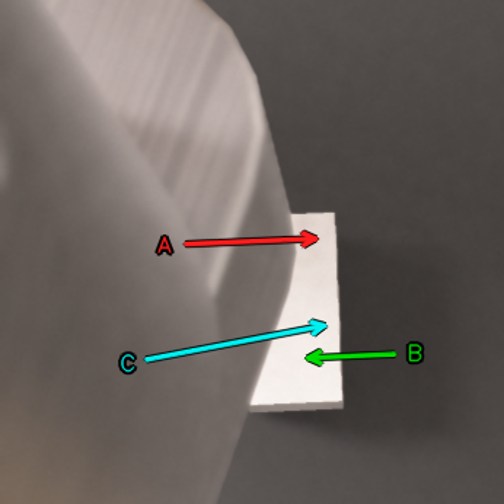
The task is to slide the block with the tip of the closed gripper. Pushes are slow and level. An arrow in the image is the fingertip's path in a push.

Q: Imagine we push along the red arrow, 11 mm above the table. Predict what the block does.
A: It slides, and turns clockwise by about 45° (seen from above).
